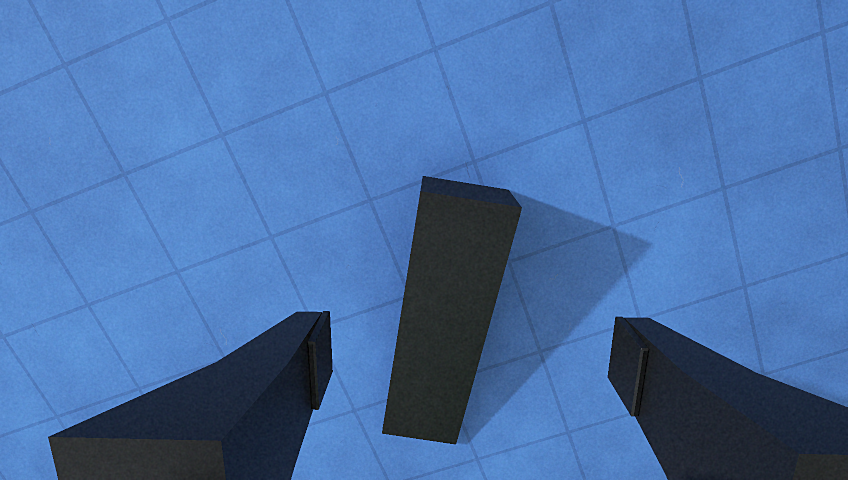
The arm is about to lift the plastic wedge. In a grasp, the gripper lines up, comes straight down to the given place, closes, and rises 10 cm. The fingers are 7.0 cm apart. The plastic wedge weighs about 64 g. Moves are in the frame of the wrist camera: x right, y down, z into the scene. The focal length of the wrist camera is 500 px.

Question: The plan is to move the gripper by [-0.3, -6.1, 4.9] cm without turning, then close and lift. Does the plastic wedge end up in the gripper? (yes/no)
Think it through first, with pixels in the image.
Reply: Open fingertips: [349, 138] and [550, 141]
Their height above the table: 1.8 cm
Way in: clear.
Between the pads: nothing. They close 0.7 cm to the side of it.
Answer: no

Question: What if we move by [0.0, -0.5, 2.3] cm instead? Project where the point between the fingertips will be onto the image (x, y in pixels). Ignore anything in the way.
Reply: [463, 311]

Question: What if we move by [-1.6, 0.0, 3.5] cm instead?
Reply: [410, 321]

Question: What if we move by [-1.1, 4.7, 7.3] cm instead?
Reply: [426, 423]

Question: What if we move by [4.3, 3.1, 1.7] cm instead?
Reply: [616, 442]

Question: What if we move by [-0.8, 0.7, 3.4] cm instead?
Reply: [435, 344]

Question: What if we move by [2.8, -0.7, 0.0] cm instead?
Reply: [582, 315]

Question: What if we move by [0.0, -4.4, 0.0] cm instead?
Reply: [470, 168]

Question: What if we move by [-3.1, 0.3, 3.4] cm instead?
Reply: [363, 330]
